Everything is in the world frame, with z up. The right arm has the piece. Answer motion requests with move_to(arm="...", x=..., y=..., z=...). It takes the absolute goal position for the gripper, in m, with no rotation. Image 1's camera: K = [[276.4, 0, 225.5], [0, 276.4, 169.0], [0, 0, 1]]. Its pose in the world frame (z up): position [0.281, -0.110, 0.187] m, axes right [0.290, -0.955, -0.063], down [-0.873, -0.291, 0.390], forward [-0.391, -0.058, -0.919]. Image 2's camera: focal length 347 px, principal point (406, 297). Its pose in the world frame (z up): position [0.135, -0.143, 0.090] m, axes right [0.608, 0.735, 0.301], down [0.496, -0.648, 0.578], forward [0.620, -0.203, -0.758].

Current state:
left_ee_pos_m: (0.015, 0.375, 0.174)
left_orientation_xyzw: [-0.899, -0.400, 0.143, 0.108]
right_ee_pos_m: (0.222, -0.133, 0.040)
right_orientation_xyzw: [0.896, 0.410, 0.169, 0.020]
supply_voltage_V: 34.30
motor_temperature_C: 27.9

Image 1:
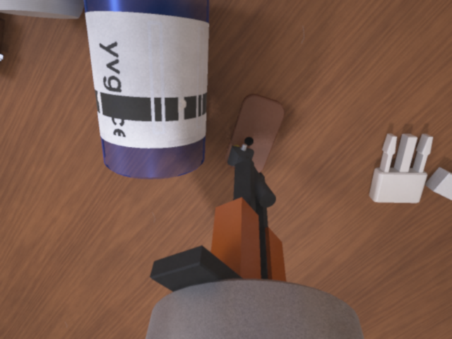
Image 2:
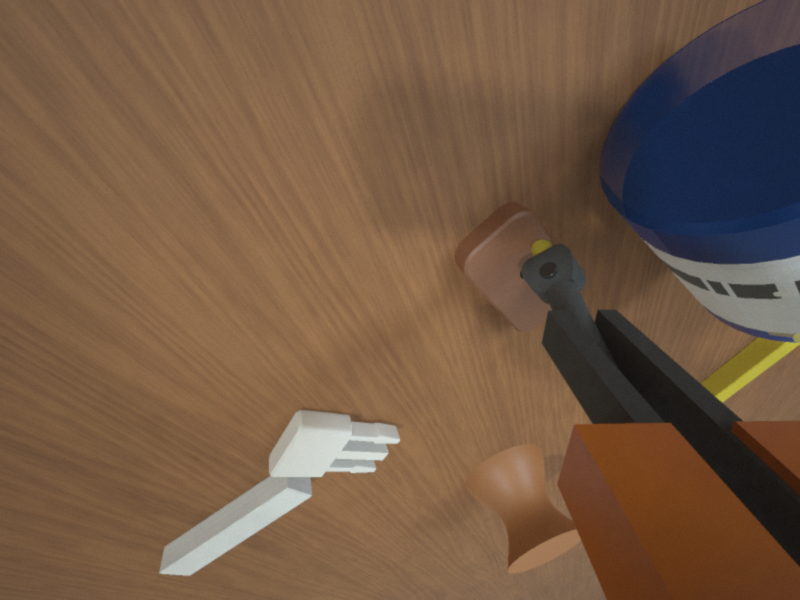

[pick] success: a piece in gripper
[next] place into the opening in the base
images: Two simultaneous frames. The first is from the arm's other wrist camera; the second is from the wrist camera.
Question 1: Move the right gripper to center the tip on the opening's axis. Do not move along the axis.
move_to(arm="right", x=0.229, y=-0.140, z=0.040)
